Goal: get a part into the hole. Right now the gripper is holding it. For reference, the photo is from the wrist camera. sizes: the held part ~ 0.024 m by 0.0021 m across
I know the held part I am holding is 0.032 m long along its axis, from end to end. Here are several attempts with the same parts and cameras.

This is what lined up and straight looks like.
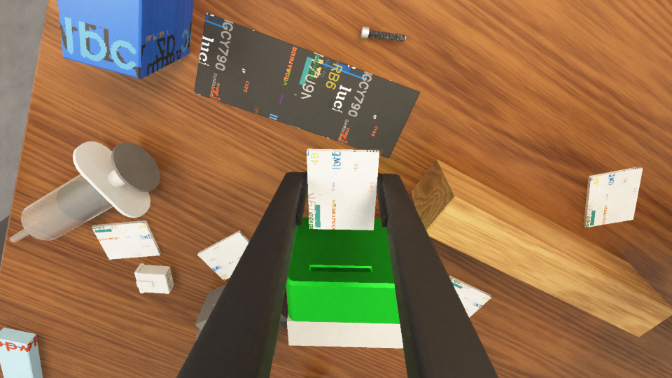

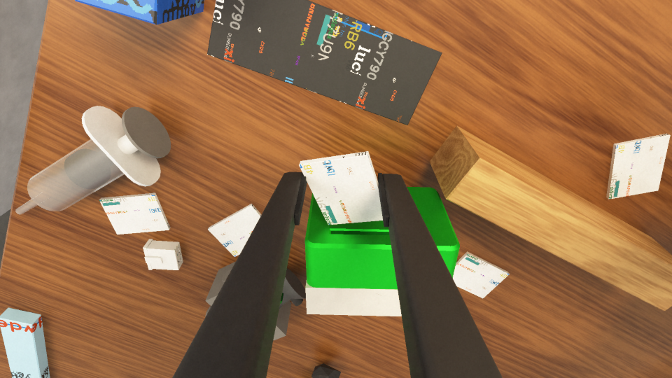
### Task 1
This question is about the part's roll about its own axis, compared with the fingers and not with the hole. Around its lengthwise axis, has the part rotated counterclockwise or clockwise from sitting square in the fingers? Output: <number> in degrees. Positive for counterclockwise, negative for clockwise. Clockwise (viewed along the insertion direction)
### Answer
-8
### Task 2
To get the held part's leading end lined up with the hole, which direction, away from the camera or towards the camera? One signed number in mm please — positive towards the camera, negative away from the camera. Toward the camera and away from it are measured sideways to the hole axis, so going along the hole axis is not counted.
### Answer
1
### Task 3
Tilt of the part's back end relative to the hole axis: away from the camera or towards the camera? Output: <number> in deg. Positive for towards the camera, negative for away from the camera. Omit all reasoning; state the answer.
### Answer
14
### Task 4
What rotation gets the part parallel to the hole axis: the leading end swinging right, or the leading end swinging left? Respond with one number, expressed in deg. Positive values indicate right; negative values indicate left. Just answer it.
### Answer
-17
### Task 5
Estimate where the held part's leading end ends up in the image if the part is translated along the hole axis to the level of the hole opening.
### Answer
[357, 229]

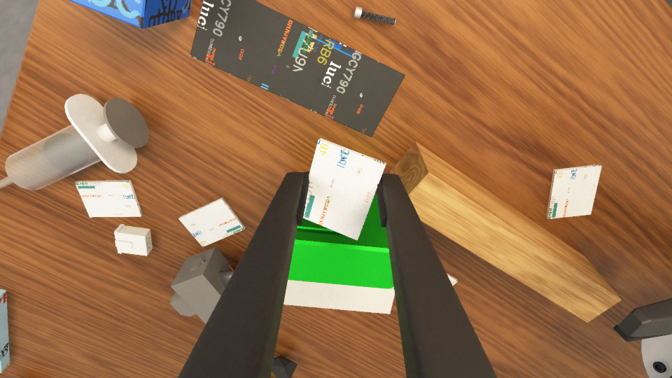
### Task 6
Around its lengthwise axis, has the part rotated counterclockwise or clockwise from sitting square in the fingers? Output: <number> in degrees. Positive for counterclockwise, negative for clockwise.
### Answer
-16
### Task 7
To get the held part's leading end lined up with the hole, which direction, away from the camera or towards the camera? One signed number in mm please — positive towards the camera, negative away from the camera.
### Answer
-15
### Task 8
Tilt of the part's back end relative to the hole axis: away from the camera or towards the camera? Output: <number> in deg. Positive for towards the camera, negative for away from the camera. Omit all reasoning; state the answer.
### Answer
-1
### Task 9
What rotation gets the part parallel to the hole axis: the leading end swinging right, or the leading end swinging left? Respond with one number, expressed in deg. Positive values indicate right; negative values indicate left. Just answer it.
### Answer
9
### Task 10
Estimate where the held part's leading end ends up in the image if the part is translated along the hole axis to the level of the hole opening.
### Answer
[325, 254]

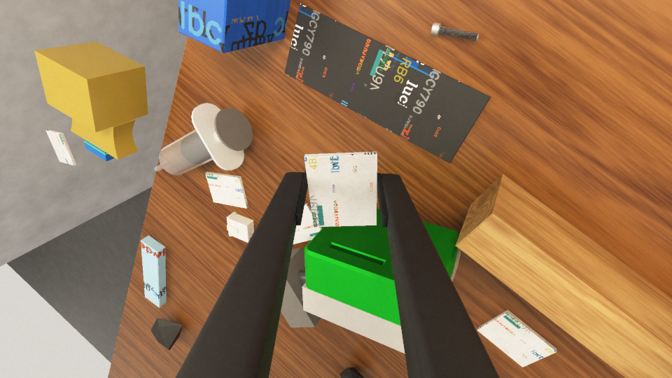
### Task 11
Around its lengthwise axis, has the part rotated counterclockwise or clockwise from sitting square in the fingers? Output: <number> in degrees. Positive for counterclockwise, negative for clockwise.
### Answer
0
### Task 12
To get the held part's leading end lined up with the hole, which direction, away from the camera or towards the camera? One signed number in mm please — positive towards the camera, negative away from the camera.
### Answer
-5
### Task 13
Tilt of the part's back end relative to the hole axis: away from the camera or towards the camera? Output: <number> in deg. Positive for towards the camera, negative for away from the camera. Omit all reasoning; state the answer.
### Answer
8
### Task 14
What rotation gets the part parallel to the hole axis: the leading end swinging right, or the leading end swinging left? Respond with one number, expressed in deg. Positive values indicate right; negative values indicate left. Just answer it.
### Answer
-3
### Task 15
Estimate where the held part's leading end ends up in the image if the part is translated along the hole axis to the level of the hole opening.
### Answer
[344, 260]

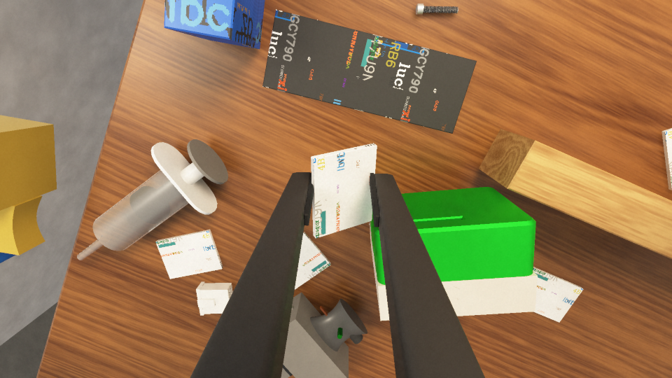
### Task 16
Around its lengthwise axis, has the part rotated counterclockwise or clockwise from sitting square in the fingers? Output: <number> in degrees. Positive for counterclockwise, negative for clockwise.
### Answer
29
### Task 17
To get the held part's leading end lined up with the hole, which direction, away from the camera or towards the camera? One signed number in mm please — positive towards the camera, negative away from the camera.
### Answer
-6
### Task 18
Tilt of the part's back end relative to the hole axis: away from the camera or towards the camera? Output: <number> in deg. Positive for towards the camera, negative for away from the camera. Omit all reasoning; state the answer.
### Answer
13
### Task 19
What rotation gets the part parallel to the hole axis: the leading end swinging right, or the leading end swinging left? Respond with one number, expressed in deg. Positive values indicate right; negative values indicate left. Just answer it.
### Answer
7
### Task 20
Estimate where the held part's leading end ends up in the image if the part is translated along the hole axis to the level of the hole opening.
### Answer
[343, 230]

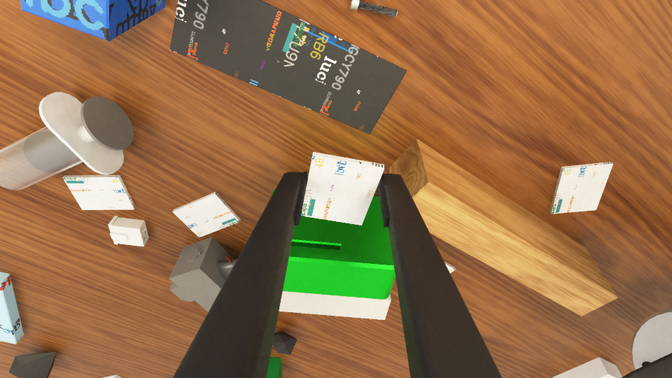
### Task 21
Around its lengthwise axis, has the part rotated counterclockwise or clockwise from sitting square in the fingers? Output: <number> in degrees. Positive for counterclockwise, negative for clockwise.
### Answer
-2
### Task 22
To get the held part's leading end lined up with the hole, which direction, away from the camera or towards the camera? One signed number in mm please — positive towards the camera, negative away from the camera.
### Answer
0
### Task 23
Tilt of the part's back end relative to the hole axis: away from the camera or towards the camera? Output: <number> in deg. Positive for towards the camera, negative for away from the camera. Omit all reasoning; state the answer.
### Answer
9
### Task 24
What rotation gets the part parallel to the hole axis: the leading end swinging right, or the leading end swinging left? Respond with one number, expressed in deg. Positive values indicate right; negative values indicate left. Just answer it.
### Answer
6
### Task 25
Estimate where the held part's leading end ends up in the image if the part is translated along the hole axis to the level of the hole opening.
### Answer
[328, 245]

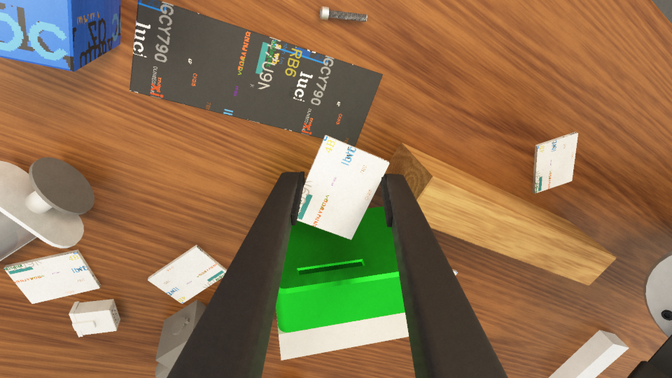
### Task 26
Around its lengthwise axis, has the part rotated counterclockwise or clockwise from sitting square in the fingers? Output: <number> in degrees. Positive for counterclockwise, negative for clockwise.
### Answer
6
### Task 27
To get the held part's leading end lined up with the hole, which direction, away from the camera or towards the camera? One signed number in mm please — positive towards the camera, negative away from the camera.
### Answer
4
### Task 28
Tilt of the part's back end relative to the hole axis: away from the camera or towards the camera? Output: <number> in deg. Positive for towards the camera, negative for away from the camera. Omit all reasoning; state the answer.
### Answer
-11
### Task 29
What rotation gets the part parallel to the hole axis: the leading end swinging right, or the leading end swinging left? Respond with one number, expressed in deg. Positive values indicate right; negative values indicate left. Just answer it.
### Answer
24
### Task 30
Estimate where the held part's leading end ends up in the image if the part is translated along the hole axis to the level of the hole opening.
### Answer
[321, 259]

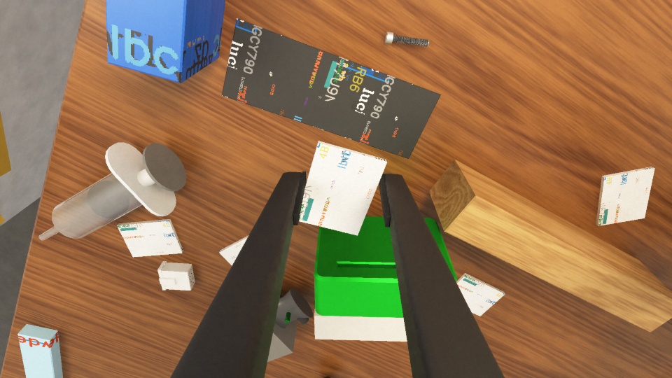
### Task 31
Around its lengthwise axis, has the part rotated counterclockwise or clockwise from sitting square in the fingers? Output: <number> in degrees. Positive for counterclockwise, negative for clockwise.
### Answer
1
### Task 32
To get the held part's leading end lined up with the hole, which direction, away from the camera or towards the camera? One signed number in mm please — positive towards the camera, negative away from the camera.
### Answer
-6
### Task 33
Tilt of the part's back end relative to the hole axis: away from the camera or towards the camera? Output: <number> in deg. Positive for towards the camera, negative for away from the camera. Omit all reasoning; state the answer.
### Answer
-2
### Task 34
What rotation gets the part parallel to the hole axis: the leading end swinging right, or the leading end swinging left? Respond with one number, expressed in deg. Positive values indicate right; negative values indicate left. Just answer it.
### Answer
16
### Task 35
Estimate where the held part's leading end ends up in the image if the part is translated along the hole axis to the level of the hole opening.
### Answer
[327, 273]
